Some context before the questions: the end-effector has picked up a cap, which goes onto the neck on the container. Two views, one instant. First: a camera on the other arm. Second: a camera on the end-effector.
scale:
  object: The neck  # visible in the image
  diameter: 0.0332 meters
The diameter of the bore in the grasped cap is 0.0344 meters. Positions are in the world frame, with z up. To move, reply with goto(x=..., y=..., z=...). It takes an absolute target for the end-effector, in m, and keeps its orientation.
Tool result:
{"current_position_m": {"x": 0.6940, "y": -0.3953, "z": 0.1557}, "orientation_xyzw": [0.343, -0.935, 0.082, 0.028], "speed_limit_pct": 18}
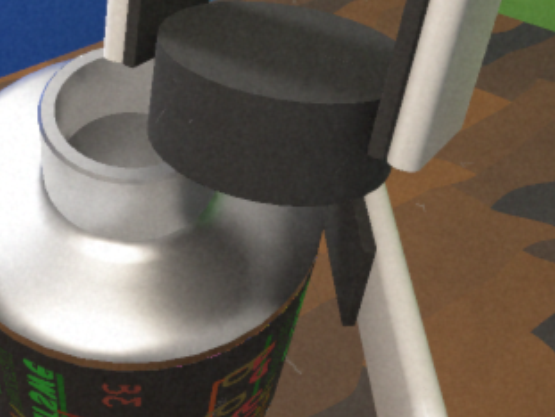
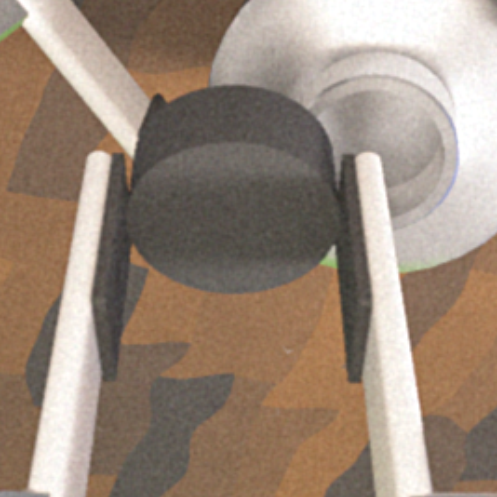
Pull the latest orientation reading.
[0.343, -0.935, 0.082, 0.028]
